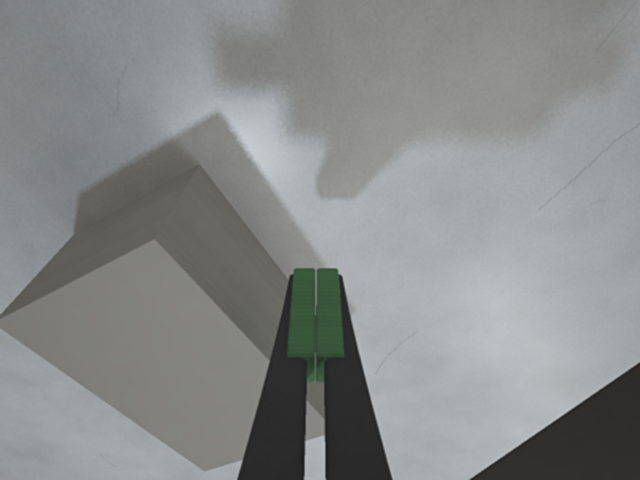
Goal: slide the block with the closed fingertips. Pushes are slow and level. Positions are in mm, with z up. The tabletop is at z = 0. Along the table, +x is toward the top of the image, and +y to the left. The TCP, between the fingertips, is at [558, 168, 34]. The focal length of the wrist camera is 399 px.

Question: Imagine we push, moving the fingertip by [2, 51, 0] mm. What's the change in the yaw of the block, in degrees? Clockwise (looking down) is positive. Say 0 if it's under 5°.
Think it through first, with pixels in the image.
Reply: The push goes from [316, 280] to [138, 275].
In the image, it goes mostly left.
The center of mass is at [202, 331]. Projected to the push's height, it's at [194, 357].
The push's line passes above the center of mass.
Pushing left, above the center of mass, turns it counterclockwise.
Answer: -27
